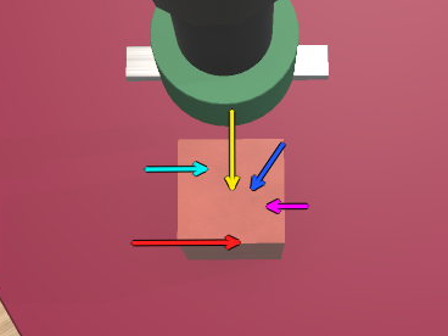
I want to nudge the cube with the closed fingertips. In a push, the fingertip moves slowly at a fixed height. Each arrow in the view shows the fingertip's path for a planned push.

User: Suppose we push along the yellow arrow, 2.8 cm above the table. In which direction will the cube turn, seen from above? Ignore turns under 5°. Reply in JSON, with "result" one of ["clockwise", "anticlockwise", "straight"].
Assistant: {"result": "straight"}

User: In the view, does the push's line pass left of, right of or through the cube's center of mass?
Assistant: Through it

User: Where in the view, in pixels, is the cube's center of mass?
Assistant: (232, 203)

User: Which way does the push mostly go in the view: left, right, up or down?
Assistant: down
